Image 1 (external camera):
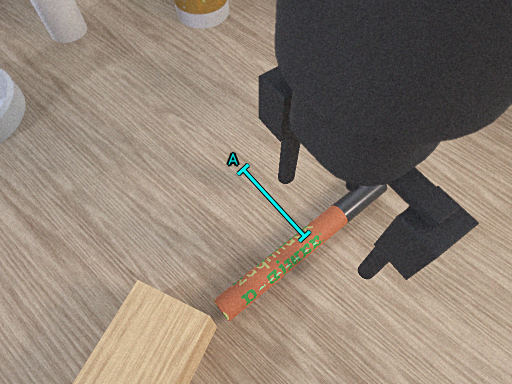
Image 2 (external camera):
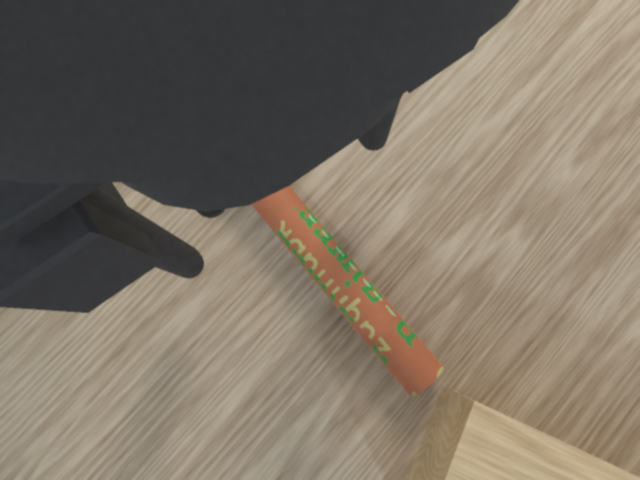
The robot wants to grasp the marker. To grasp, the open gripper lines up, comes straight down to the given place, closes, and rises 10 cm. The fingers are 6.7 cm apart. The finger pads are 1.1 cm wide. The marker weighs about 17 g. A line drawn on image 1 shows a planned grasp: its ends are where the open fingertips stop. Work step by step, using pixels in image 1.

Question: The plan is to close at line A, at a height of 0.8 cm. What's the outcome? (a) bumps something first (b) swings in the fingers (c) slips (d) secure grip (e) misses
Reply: Open fingertips: [243, 169] and [304, 236]
Way in: a finger hits the marker at [304, 239].
Answer: a
